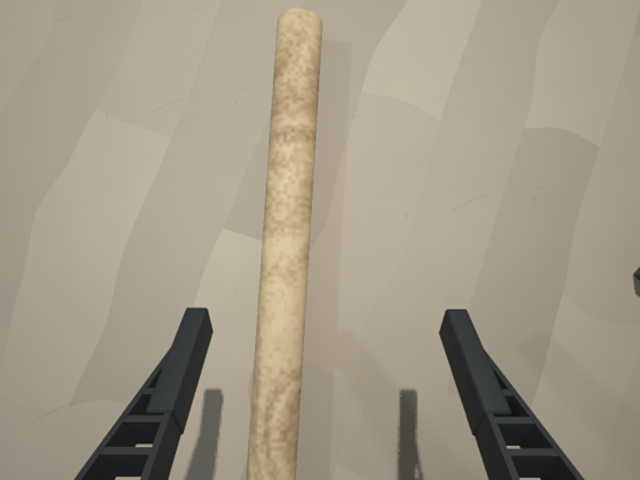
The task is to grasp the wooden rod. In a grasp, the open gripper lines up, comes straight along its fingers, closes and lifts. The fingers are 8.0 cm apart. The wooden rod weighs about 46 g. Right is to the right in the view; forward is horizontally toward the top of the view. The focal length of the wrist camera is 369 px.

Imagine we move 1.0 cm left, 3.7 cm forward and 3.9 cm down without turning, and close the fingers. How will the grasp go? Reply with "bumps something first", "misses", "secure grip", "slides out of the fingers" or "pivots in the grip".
secure grip

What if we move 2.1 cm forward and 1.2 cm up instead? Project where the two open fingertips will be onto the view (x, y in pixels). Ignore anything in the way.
[201, 257] and [452, 258]

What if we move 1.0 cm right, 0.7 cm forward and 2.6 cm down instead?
[252, 294] and [443, 295]
